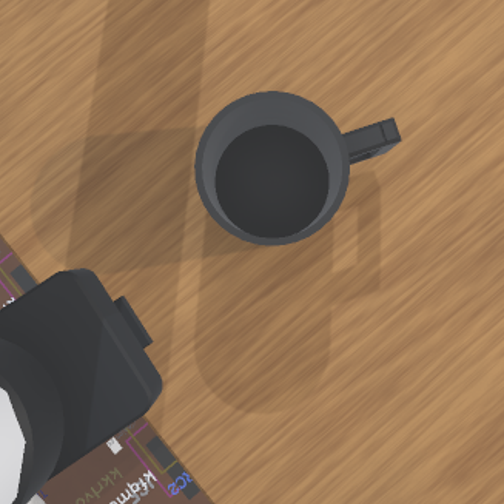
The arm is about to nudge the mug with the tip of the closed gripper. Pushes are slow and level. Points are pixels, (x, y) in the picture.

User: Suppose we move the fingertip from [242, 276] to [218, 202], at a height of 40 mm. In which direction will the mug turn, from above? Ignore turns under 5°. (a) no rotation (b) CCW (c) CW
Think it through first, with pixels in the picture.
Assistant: In the picture, it goes mostly up.
The center of mass is at [283, 172].
The push's line passes left of the center of mass.
Pushing up, left of the center of mass, turns it clockwise.
Answer: c
